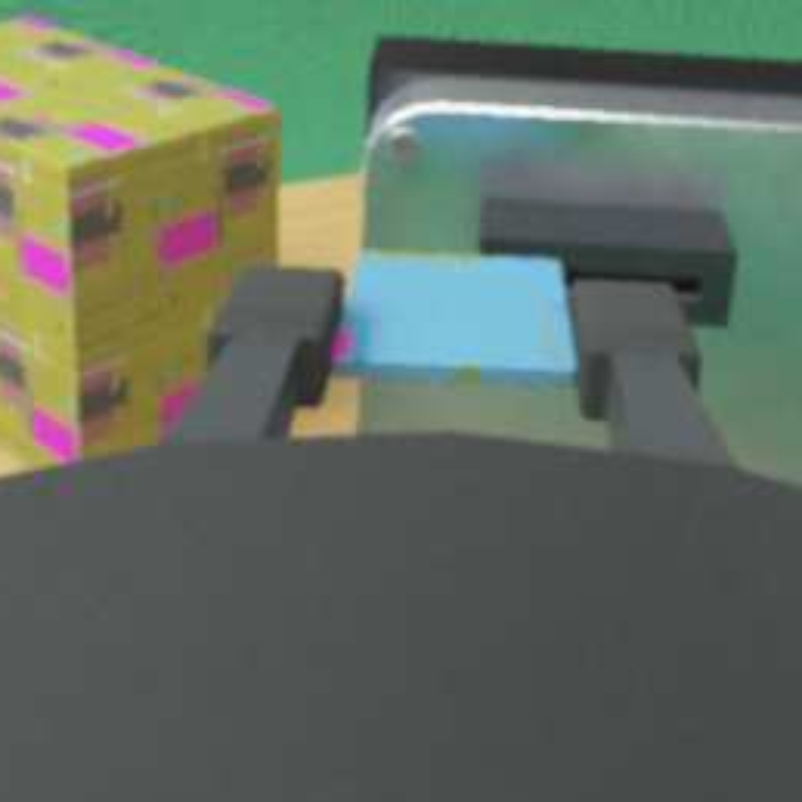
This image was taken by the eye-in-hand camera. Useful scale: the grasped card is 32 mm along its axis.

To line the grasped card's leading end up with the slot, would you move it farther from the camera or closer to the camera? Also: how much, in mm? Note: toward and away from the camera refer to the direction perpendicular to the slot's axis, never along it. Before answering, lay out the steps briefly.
Leading end at [459, 262], slot at [606, 283]
Gap along the axis ≈ 8.4 mm
Pushed straight in, it lands at [460, 234]
Its miss has a component of 57.6 px closer to the camera
Scale that way ≈ 7.19 px/mm
Offset = 57.6 / 7.19 = 8.0 mm
Answer: Farther, 8.0 mm

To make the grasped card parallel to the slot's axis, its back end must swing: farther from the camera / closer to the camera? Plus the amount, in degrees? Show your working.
Leading end at [459, 262]
30 mm back along its center line: [454, 364]
If it were straight, that would be at [452, 387]
The difference has a component of 22.1 px closer to the camera
At about 8.79 px/mm, that's 22.1 / 8.79 = 2.5 mm
Its back end leans asin(2.5 / 30) = 5° that way, so its leading end points farther from the camera
Answer: Farther, 5 degrees

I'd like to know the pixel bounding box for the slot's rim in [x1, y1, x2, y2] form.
[510, 269, 701, 297]

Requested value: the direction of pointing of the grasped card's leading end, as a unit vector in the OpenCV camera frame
[-0.01, -0.28, 0.96]

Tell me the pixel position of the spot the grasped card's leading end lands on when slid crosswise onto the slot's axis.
[611, 313]
